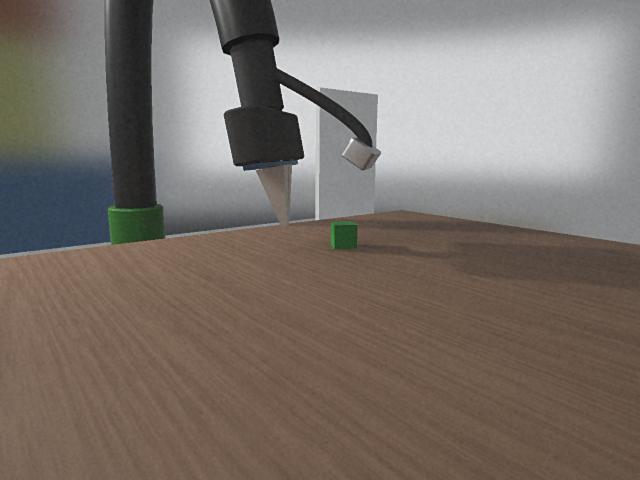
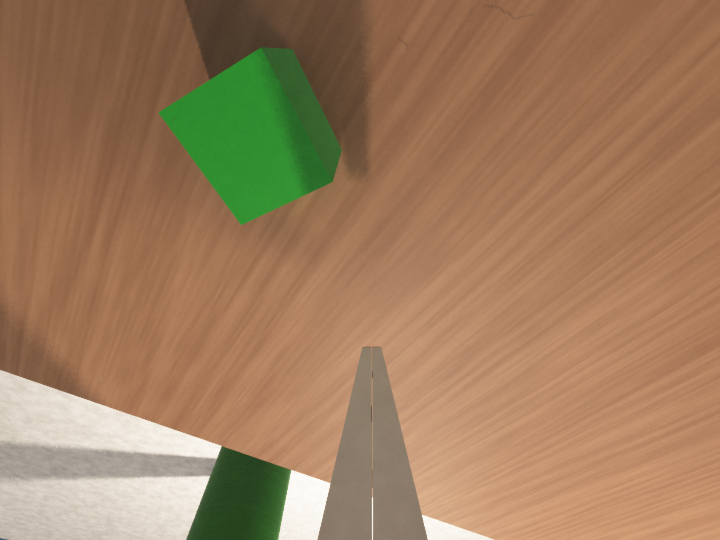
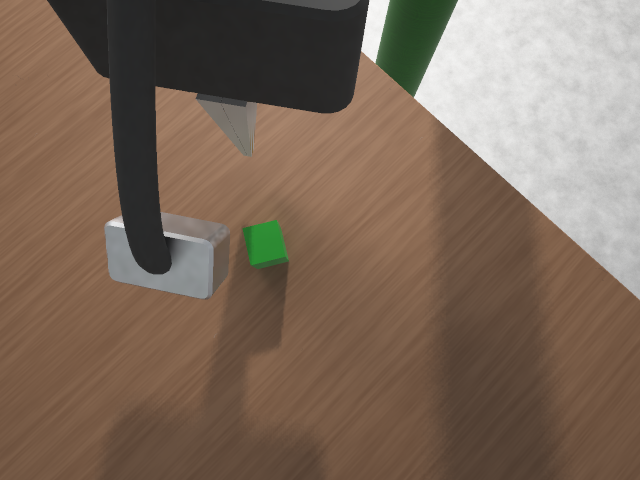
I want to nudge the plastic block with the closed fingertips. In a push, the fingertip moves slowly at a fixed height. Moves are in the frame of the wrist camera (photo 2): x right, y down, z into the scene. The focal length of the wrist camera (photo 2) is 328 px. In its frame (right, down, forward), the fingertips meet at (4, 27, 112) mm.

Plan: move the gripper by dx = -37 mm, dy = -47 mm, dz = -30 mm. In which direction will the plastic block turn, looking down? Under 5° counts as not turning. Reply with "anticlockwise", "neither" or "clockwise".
clockwise

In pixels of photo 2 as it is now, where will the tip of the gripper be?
(229, 189)

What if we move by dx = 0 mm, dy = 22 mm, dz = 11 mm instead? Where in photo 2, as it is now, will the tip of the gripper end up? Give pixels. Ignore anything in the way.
(370, 402)

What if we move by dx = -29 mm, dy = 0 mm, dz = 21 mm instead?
(298, 337)

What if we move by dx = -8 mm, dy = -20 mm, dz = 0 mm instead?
(346, 291)

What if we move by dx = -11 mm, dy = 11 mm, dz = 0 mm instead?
(340, 381)
